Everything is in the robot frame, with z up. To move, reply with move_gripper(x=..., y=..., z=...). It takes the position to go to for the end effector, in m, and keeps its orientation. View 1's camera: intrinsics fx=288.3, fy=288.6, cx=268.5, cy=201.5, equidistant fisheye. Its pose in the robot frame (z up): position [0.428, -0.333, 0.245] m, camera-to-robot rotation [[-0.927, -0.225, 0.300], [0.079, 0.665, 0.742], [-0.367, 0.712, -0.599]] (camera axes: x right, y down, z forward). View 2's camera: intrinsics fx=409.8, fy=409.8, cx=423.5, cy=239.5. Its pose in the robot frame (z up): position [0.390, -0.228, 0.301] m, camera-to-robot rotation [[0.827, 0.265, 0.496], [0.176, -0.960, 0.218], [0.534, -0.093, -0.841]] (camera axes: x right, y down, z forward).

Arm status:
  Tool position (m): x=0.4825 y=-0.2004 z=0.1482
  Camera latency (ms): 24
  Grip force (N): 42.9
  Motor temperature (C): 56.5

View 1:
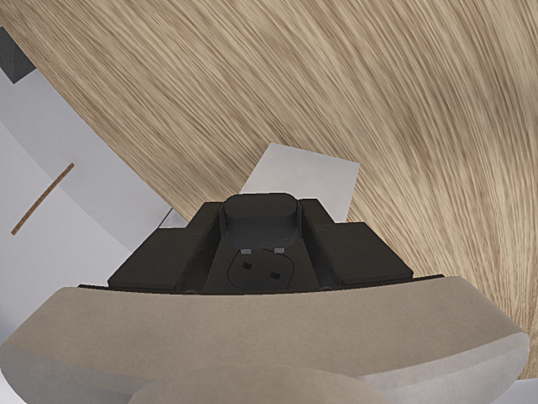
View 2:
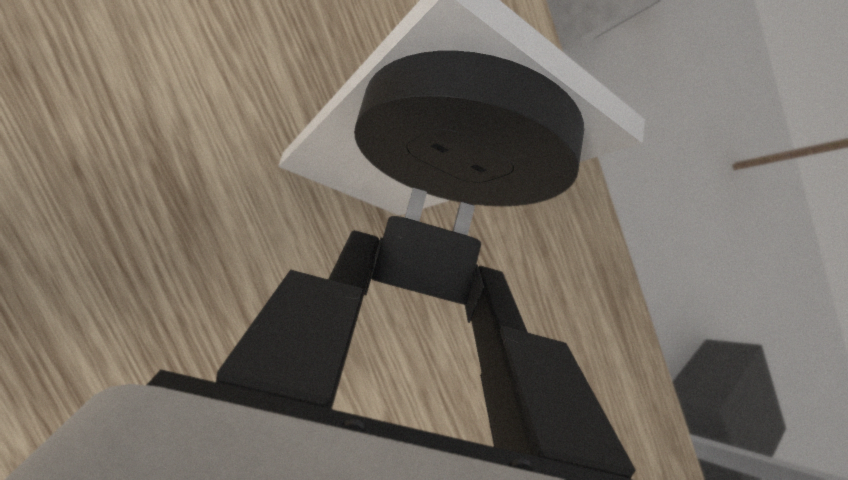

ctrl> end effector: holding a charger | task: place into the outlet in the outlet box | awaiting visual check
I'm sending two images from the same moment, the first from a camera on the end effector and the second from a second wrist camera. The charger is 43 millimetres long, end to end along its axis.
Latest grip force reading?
42.9 N
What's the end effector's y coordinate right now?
-0.2004 m
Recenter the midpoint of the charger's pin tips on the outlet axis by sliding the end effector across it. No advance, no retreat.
move_gripper(x=0.4824, y=-0.2004, z=0.1544)
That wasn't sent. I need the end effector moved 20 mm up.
move_gripper(x=0.4825, y=-0.2004, z=0.1682)
